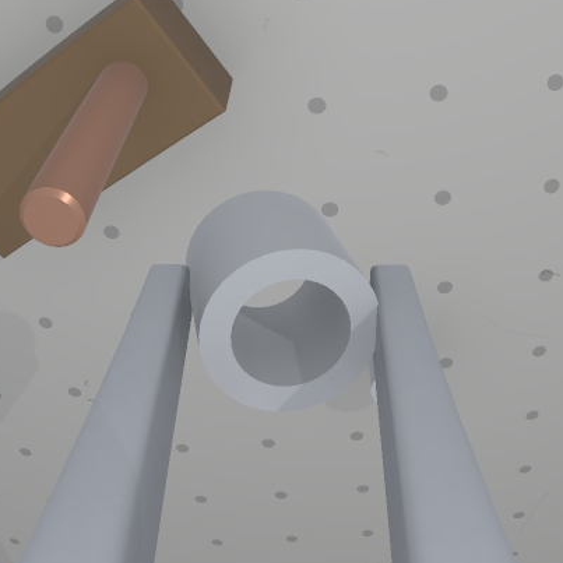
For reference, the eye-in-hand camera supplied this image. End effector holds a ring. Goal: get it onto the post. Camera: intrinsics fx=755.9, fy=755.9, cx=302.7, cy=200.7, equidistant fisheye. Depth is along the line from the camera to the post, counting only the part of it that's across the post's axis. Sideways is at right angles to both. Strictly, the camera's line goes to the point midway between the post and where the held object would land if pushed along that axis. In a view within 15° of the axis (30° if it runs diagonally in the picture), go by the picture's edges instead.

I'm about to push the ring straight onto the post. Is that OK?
No. Tilt the ring's tail end 7° to the left and 15° further from the camera, pivoting on its leading end. Move the ring 34.0 mm to the left and 23.5 mm further from the camera. Then push it straight on.
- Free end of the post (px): [50, 221]
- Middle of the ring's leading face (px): [261, 262]
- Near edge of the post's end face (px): [55, 197]
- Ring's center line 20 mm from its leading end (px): [289, 330]
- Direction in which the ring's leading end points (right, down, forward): [-0.21, -0.32, 0.92]
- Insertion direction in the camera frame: [0.00, -0.52, 0.86]
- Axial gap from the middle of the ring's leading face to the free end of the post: 25.5 mm
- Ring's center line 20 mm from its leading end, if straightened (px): [254, 360]
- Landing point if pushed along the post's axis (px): [268, 174]
